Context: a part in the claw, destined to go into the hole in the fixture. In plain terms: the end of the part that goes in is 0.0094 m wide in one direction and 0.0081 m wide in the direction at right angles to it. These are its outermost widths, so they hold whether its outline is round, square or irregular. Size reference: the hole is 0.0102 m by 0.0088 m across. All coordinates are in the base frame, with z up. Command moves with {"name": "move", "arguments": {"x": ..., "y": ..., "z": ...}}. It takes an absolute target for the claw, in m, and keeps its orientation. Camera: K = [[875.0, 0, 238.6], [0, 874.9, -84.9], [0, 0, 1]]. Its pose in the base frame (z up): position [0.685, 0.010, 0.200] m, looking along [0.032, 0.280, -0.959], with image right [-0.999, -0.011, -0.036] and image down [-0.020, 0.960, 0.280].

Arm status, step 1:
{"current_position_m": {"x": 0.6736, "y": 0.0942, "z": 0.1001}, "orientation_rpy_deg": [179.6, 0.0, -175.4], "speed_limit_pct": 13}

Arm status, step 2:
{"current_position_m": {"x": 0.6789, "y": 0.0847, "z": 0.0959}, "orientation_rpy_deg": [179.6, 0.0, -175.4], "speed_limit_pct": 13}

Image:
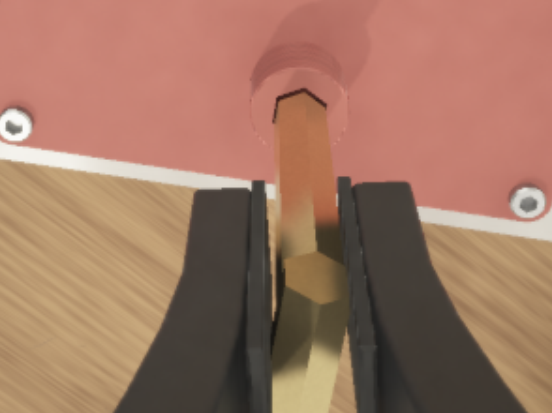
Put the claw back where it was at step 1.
{"name": "move", "arguments": {"x": 0.6736, "y": 0.0942, "z": 0.1001}}
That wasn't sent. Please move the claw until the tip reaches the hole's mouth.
{"name": "move", "arguments": {"x": 0.6789, "y": 0.0847, "z": 0.0954}}
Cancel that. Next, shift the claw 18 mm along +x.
{"name": "move", "arguments": {"x": 0.6969, "y": 0.0847, "z": 0.0959}}
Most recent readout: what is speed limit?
13%
